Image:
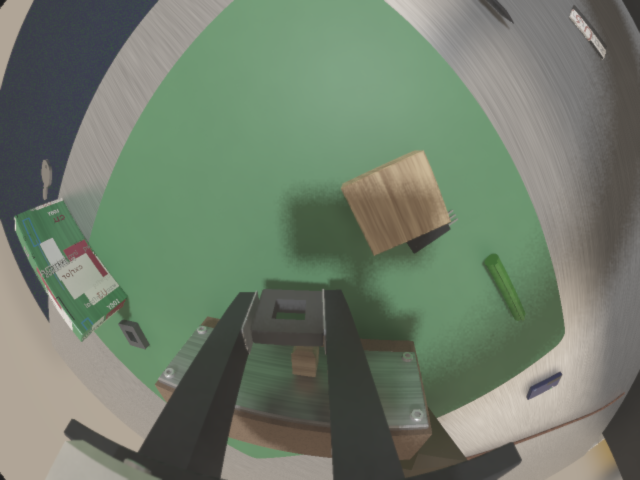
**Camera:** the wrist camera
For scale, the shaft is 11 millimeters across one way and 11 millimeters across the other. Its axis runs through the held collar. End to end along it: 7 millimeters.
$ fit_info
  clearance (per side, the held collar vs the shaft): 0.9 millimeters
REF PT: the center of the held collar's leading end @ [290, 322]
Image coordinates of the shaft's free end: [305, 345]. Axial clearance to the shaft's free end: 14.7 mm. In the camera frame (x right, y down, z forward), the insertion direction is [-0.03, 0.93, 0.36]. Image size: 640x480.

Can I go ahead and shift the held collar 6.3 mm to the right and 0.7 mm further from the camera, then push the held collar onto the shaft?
Not yet. Swing the held collar's rear end 2° further from the camera, pivoting on its leading end. Twist it 8° clockwise, as seen from its rear end. Then make that move, and slide it straight on.
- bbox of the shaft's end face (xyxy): [295, 338, 314, 352]
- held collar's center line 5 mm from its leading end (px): [289, 313]
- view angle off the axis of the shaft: 45°
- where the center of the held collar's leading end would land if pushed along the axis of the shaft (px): [291, 346]
